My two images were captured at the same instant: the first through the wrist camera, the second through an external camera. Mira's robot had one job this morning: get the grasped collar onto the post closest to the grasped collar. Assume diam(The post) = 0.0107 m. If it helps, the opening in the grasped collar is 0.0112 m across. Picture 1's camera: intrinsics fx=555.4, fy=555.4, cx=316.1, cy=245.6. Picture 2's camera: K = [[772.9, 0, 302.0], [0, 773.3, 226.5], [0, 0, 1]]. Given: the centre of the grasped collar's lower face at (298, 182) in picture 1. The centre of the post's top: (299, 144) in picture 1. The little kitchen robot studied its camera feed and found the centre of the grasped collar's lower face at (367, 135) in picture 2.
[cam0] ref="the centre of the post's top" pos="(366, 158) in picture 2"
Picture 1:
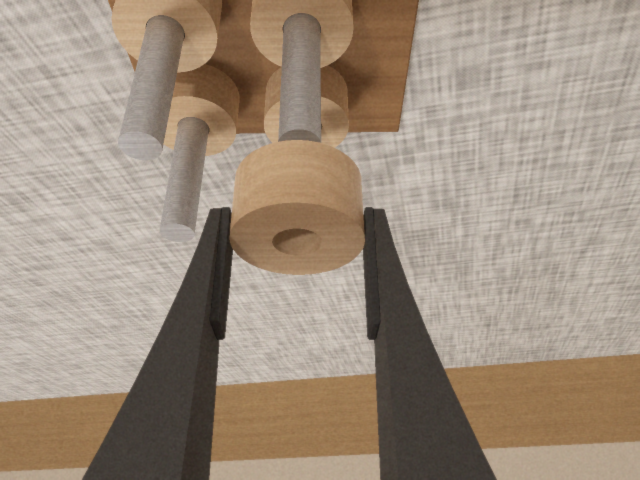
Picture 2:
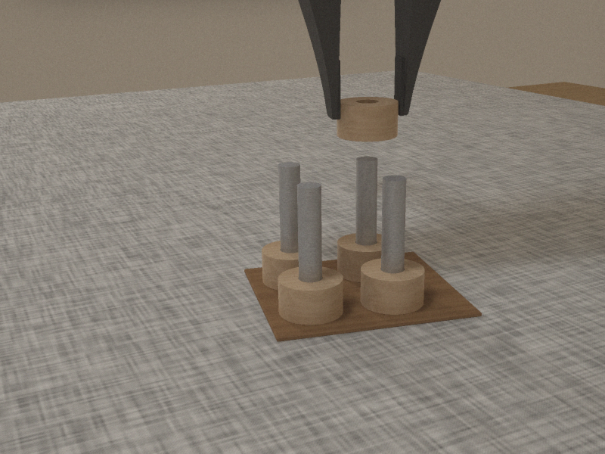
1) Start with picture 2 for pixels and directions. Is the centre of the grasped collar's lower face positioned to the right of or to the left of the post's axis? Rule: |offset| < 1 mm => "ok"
ok
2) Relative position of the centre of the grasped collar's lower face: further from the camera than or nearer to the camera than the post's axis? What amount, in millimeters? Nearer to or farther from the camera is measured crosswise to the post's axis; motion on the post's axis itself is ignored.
Nearer, 0.2 mm
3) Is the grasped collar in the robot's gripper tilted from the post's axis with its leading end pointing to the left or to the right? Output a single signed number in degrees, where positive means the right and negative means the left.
0
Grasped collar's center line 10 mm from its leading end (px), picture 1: (297, 216)
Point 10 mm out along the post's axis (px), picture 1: (298, 175)
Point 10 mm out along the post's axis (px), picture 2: (367, 139)
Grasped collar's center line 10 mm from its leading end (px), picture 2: (367, 115)
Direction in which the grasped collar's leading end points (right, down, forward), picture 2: [0.02, 0.95, 0.31]
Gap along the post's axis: 11.8 mm
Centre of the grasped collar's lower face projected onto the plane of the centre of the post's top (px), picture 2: (366, 158)
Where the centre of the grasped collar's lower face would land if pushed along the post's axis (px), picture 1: (299, 144)
